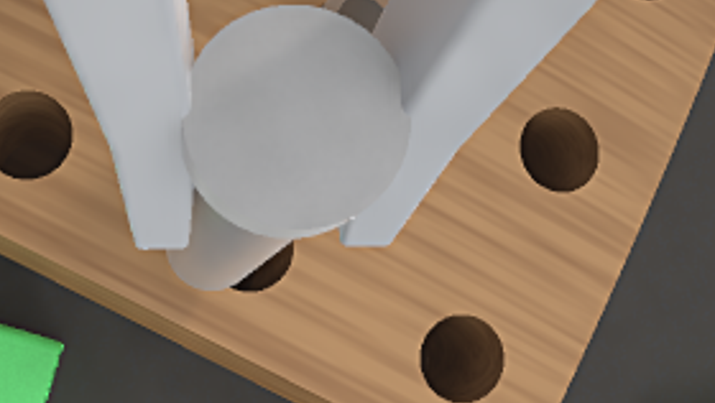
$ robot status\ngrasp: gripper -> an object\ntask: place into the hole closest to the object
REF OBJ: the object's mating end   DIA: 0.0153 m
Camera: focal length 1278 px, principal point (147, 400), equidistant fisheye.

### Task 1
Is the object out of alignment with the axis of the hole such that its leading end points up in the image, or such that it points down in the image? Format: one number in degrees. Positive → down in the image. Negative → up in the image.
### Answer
-0.1
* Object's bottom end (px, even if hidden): (210, 246)
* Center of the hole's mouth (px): (248, 246)
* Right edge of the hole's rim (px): (294, 247)
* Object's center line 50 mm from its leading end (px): (233, 211)
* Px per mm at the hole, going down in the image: 5.7
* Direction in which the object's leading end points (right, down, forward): [-0.01, -0.03, 1.00]
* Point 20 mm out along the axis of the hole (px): (265, 235)

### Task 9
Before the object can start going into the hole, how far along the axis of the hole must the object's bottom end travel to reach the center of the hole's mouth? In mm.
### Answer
Can't tell exactly when looking along the axis: about 0 to 17 mm. A look from the side would settle it.
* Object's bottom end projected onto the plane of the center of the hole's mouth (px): (207, 249)
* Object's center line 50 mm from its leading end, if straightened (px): (249, 211)
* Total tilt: 2.3 degrees
